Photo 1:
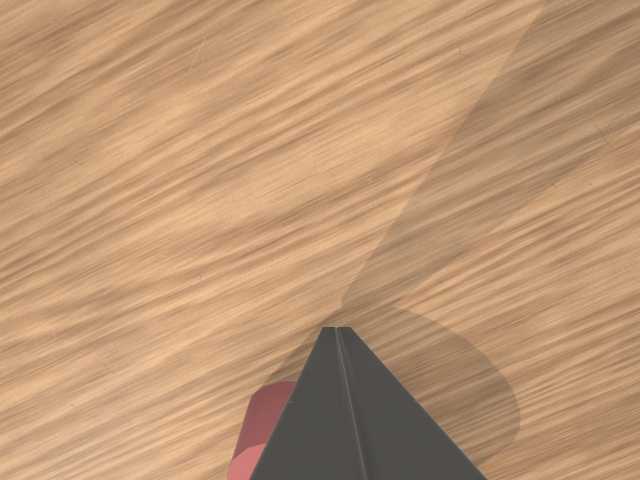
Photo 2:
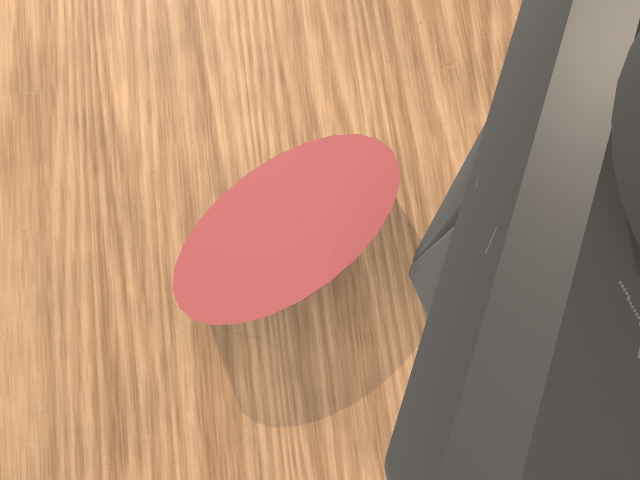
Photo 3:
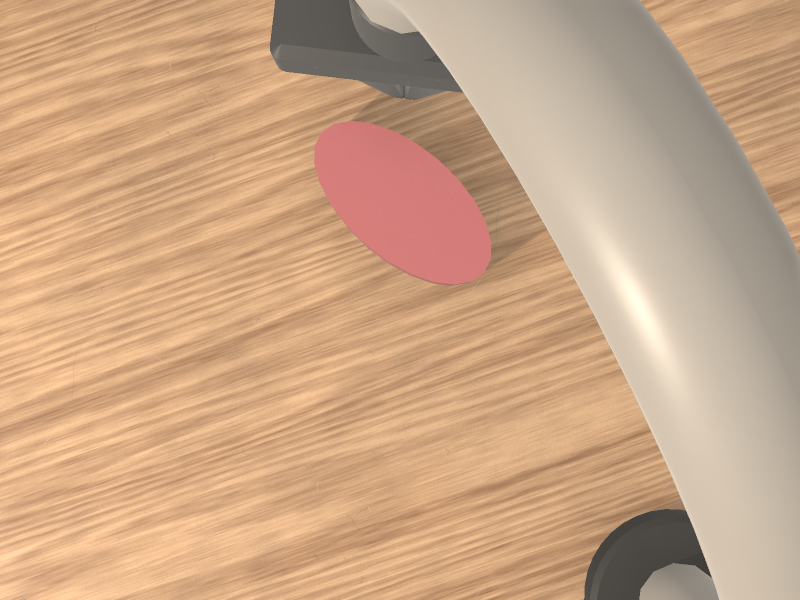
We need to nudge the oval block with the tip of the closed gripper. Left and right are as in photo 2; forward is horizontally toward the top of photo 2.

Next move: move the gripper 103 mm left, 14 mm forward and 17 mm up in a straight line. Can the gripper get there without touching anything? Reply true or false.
false
